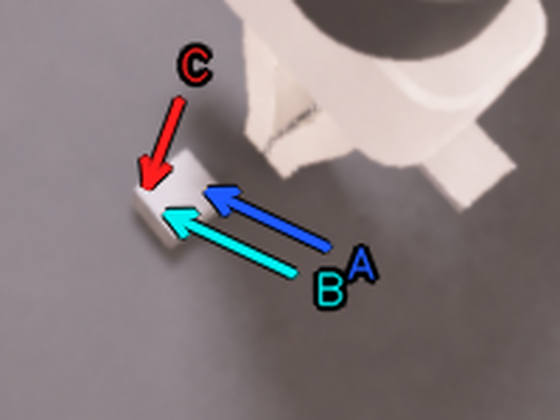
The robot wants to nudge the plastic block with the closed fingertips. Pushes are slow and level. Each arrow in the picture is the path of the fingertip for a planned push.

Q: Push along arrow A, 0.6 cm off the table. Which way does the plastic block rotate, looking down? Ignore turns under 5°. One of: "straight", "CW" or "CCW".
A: CCW
